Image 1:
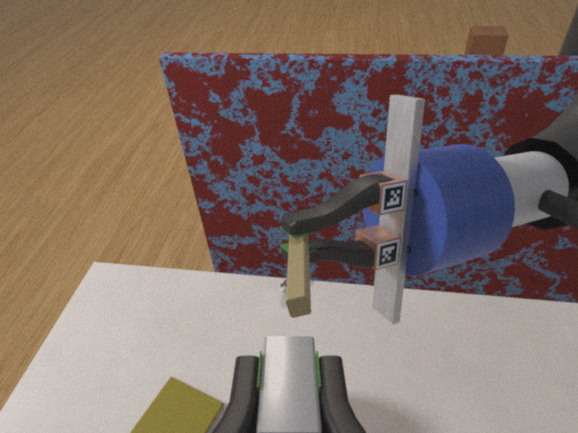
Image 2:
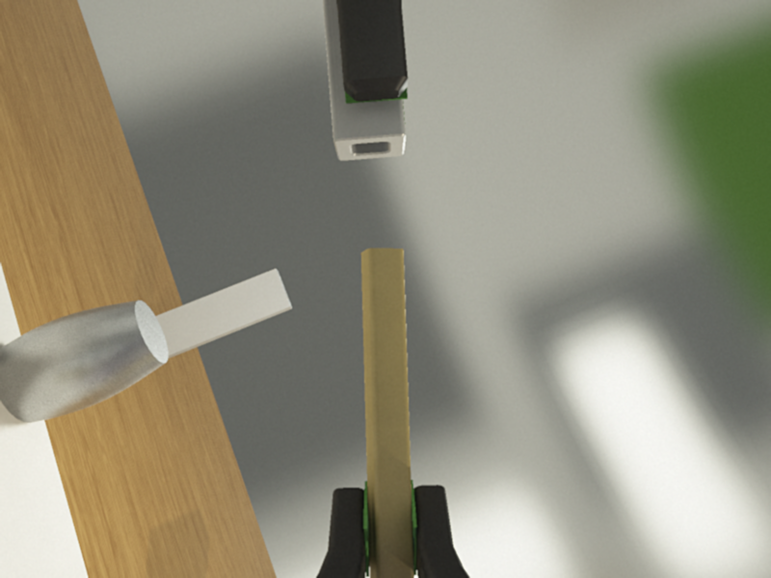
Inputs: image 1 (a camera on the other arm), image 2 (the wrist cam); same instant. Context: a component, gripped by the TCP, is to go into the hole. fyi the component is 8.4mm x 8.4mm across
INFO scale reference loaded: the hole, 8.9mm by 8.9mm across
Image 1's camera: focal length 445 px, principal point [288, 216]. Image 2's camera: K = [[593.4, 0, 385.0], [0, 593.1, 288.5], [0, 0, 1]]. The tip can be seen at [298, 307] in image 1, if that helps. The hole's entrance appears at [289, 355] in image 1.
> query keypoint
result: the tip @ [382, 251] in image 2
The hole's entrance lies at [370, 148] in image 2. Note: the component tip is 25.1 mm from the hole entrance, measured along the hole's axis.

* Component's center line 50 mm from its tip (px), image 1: [299, 248]
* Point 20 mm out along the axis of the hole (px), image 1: [289, 317]
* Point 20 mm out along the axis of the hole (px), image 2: [377, 232]
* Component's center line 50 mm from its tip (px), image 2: [388, 474]
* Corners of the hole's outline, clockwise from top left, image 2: [350, 144], [389, 141], [389, 153], [352, 155]
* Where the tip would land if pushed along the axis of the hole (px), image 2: [373, 143]
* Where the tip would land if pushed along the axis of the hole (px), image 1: [300, 353]
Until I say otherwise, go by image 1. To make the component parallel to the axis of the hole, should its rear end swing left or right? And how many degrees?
Left, 1°
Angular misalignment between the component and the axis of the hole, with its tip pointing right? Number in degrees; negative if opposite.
-1
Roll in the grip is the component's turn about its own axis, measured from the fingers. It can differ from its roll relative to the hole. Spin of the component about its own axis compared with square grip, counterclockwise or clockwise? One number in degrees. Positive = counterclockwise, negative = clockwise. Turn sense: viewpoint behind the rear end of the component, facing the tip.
-16
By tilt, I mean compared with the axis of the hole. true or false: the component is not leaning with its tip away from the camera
true
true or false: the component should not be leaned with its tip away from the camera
false
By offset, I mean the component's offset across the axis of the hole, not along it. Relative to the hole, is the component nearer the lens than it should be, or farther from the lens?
Nearer
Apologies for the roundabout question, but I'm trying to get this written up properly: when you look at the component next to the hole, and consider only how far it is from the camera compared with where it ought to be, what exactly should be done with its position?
Move it farther from the camera
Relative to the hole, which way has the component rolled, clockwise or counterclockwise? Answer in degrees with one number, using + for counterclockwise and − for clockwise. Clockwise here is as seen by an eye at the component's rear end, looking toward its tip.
-16
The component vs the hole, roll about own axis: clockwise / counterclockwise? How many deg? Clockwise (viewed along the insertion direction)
Clockwise, 16°
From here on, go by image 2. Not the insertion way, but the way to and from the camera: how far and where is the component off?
3.6 mm too close to the camera
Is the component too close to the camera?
Yes.
